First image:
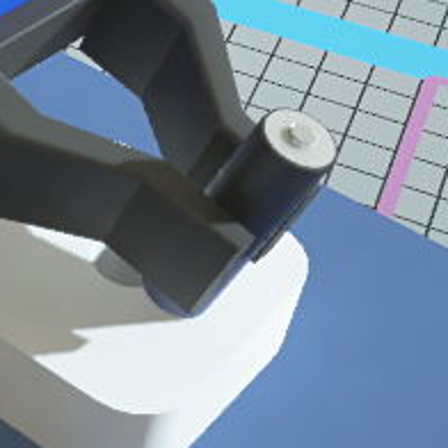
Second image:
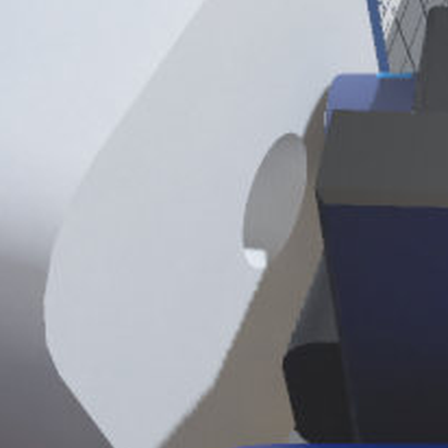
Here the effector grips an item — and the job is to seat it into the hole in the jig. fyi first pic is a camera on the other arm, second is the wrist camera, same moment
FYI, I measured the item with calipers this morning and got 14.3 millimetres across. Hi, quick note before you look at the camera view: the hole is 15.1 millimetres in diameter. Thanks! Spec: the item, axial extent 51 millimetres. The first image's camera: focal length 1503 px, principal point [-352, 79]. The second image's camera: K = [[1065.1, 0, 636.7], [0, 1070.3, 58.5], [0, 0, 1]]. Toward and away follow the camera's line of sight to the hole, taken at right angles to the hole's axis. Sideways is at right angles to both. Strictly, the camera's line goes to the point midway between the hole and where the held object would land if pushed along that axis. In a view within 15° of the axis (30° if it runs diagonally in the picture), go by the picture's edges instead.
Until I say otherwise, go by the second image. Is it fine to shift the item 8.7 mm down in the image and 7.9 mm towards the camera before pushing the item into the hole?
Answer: Not yet. Swing the item's tail end 13.4° down in the image and 7.9° towards the camera, pivoting on its tip. Then make that move, and slide it straight in.
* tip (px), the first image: [175, 288]
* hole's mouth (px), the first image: [128, 261]
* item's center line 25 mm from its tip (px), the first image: [233, 218]
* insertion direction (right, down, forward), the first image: [0.02, 0.78, 0.62]
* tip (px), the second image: [336, 133]
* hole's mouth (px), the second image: [276, 199]
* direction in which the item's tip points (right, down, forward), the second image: [-1.00, 0.02, -0.08]
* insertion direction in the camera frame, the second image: [-0.98, -0.19, 0.10]
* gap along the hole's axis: 1.9 mm
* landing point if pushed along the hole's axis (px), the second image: [321, 130]
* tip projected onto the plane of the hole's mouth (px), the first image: [173, 295]
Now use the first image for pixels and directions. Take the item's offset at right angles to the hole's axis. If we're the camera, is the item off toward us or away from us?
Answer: toward us
